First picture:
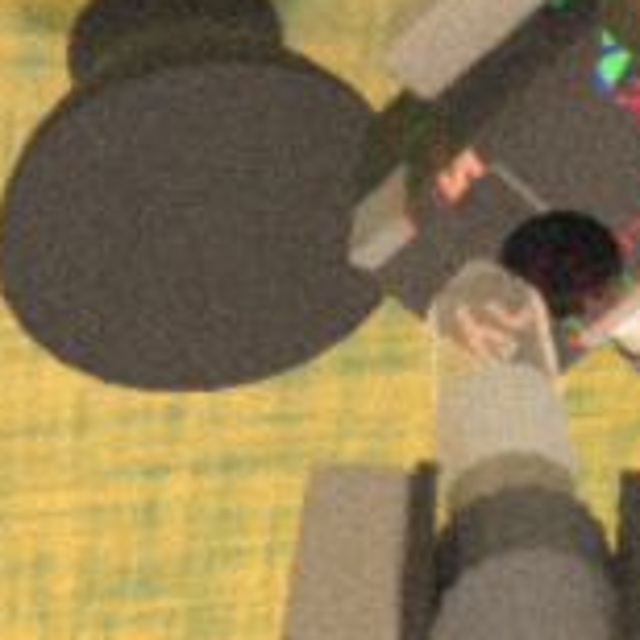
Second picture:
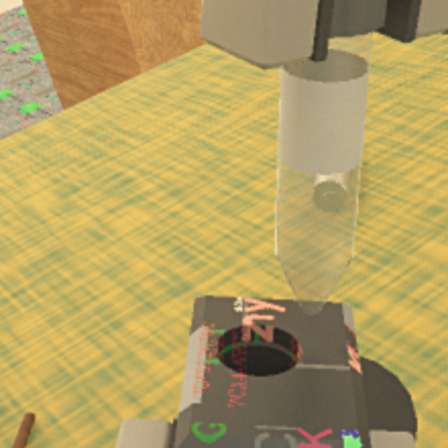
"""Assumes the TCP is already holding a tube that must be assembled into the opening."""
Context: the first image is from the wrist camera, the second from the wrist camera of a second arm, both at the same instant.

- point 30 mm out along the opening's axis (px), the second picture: [268, 192]
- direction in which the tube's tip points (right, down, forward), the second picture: [-0.02, 0.87, 0.49]
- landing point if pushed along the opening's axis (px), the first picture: [479, 247]

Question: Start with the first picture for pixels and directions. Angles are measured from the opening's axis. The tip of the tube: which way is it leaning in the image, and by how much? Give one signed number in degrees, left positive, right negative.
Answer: 4°

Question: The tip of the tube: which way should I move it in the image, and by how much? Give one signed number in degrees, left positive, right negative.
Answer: -4°
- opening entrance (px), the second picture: [258, 349]

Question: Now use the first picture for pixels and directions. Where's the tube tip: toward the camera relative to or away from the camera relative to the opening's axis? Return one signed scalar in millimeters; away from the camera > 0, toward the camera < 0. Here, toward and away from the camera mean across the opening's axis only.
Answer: -2.9

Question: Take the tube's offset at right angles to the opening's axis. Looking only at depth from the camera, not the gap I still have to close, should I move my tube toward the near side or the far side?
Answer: Toward the far side.

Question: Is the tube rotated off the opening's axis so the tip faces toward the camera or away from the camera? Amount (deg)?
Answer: away, 1 degree
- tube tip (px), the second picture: [310, 308]

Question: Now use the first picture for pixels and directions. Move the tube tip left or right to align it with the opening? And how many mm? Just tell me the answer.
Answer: right, 9.7 mm

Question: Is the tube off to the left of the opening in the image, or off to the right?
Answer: It's off to the left.
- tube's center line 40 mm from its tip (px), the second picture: [323, 98]
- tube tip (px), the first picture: [479, 270]
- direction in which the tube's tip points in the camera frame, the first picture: [-0.08, -0.35, 0.93]
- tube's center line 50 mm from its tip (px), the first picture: [517, 541]
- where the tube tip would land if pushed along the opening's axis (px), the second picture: [308, 334]
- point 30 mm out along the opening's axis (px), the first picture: [572, 413]
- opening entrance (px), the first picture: [561, 265]
